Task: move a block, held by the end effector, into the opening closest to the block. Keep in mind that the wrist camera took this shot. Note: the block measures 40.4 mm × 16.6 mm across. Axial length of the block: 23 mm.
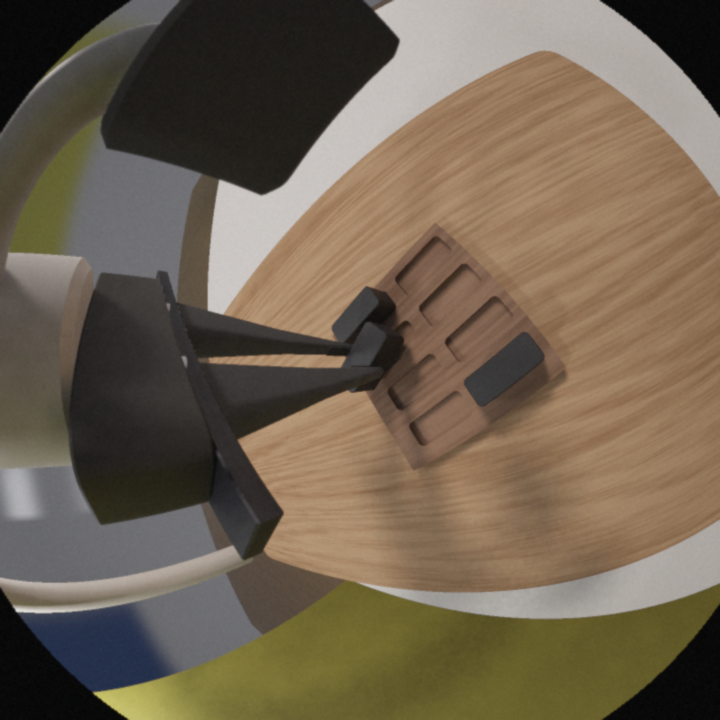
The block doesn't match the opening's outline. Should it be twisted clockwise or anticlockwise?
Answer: clockwise
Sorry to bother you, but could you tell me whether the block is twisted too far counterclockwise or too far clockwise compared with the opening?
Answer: Counterclockwise
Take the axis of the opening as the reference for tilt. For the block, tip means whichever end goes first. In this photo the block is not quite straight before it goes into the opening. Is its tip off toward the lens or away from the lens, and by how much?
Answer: Away from the lens, 5°
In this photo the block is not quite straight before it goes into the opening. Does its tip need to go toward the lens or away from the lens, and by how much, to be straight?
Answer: Toward the lens, 5°
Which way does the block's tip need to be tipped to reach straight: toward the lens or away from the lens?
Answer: Toward the lens, by 5°.
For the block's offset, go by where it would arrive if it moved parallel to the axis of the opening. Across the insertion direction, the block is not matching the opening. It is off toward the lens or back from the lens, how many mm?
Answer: Back from the lens, 4.6 mm.
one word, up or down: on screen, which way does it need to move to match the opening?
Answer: up
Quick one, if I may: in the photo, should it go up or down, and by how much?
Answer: Up, 6.2 mm
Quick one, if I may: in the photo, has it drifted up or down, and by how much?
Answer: Down, 6.2 mm
